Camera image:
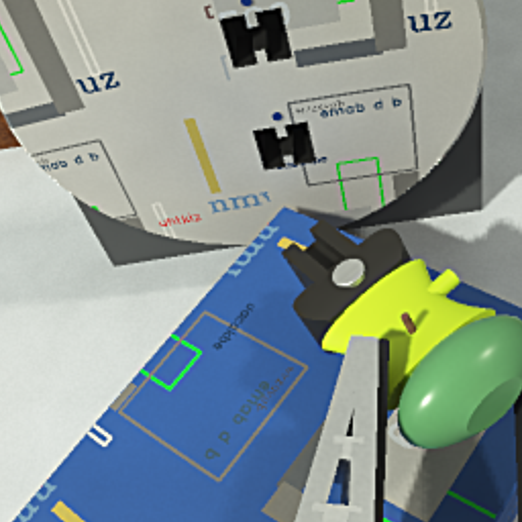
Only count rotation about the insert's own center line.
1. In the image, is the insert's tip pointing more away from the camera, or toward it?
away
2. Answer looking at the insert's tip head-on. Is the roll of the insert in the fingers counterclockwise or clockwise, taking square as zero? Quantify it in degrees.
35 deg clockwise
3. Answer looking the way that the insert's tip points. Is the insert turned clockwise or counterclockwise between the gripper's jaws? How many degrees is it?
35 deg counterclockwise
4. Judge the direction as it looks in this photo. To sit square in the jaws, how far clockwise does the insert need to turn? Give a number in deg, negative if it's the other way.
35
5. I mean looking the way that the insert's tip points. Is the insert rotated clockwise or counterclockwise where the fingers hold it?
counterclockwise
